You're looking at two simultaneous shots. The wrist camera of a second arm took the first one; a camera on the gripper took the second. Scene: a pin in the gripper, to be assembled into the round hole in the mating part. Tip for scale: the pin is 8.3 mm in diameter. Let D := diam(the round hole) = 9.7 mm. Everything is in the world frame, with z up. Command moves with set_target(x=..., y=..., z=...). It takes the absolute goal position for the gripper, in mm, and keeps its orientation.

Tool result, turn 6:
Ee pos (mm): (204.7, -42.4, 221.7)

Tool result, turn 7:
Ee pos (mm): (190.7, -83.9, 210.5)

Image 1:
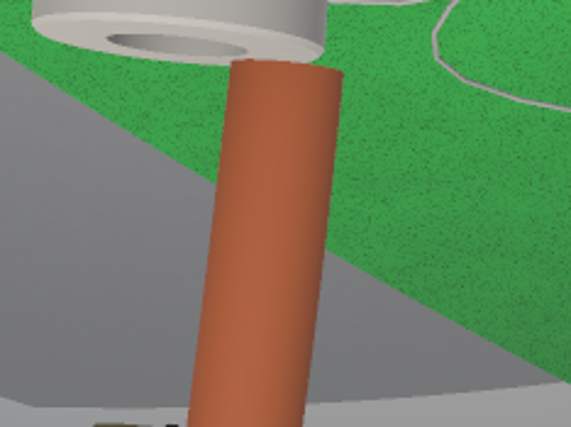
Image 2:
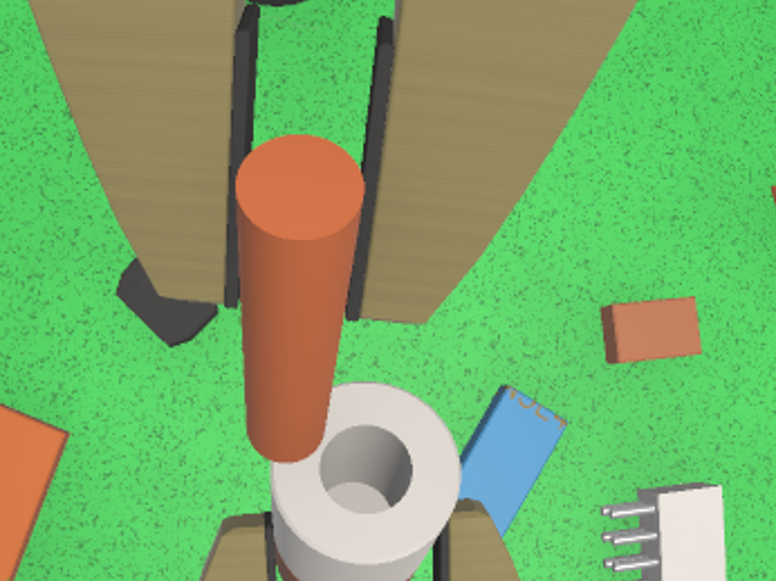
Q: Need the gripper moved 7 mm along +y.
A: set_target(x=190.7, y=-76.9, z=210.5)
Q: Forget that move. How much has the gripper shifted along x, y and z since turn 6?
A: (-14.0, -41.5, -11.2)
